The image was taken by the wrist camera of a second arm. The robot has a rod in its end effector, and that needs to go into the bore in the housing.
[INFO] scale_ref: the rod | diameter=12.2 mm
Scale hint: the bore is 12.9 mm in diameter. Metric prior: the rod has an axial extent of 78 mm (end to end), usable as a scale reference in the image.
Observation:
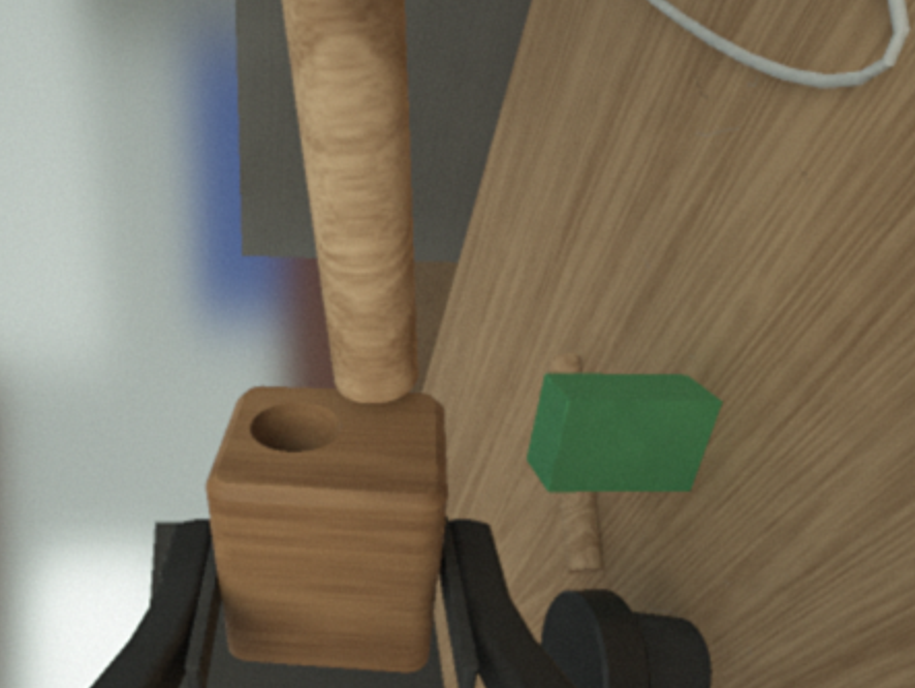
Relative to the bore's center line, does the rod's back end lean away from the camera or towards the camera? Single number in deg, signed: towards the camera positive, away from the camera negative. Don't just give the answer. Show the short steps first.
If it were straight, the rod would be seen about 61° from end-on
It's seen about 53° from end-on
Its back end leans 61 - 53 = 8° towards the camera, so its leading end points away from the camera
Answer: 8
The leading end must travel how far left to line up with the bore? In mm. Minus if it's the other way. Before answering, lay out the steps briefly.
Leading end at (376, 376), bore at (295, 426)
Gap along the axis ≈ 3.2 mm
Pushed straight in, it lands at (375, 395)
Its miss has a component of 79.7 px right
Scale that way ≈ 6.88 px/mm
Offset = 79.7 / 6.88 = 11.6 mm
Answer: 11.6
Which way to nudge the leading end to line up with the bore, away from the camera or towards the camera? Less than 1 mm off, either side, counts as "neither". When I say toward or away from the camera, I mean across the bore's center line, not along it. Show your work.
Leading end at (376, 376), bore at (295, 426)
Gap along the axis ≈ 3.2 mm
Pushed straight in, it lands at (375, 395)
Its miss has a component of 30.4 px away from the camera
Scale that way ≈ 3.62 px/mm
Offset = 30.4 / 3.62 = 8.4 mm
Answer: Towards
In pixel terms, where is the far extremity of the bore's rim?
(297, 402)
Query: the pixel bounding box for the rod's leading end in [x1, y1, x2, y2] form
[335, 352, 417, 403]
